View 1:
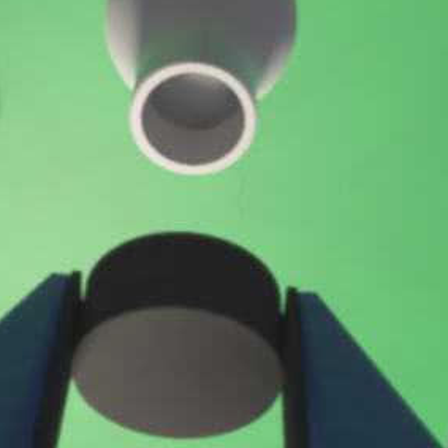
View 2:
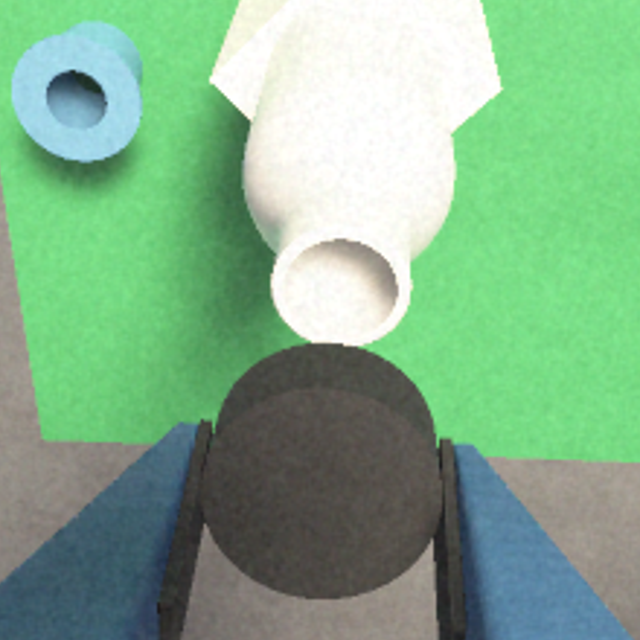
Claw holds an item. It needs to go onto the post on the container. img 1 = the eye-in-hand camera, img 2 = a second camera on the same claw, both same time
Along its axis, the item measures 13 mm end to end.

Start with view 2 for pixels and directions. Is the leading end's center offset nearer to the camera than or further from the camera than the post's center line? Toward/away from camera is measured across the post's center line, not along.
Nearer
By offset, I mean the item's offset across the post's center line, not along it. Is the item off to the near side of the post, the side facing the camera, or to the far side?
near
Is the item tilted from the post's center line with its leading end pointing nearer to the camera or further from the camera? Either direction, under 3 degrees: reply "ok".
Further
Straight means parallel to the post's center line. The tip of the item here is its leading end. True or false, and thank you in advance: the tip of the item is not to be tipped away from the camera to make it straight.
True
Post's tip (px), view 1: (192,120)
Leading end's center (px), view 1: (182,300)
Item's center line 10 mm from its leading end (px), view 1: (178,360)
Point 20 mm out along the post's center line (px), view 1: (187,184)
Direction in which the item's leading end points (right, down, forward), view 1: [0.04, -0.70, 0.72]
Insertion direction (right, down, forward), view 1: [0.03, -0.56, 0.83]
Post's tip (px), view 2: (340,290)
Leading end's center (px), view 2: (325,443)
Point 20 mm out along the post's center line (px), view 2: (335,363)
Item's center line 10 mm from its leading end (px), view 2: (322,485)
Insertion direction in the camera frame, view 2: [0.03, -0.56, 0.83]
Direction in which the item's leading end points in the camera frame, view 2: [0.02, -0.40, 0.91]
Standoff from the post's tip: 42.8 mm
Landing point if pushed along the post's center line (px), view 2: (338,267)
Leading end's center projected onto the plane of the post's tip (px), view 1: (194,141)
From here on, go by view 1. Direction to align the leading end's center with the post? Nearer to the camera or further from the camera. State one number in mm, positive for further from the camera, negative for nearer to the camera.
-3.8
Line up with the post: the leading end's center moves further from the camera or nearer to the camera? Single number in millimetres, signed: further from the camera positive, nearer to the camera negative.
-3.8
